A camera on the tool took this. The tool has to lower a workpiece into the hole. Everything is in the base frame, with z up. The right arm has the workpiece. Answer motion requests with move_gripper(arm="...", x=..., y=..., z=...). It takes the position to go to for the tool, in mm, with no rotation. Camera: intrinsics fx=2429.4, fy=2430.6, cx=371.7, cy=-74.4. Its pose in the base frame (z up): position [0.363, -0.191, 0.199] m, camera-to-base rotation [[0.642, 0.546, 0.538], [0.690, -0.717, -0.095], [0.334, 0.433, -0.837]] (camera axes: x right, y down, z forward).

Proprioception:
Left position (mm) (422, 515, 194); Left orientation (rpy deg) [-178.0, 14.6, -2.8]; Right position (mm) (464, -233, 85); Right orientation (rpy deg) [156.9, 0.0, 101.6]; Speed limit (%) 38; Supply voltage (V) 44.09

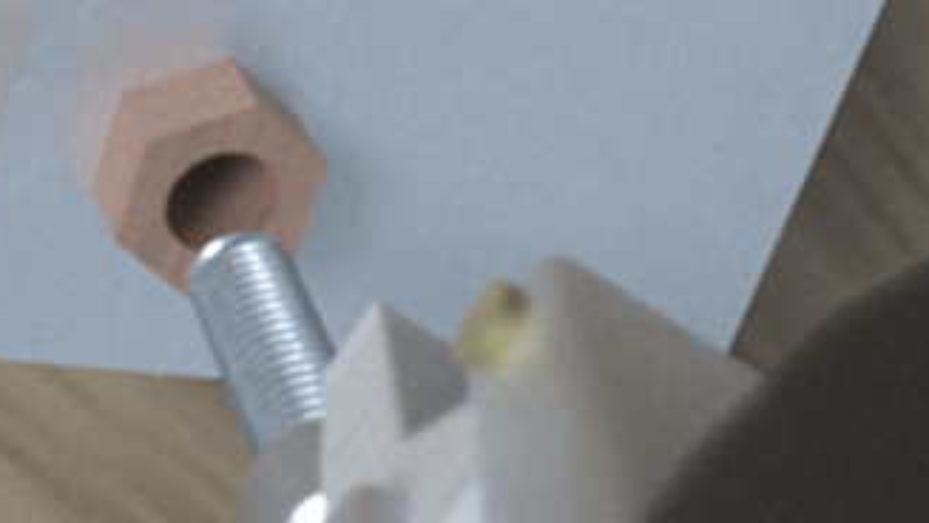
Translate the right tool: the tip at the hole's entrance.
move_gripper(arm="right", x=469, y=-234, z=69)
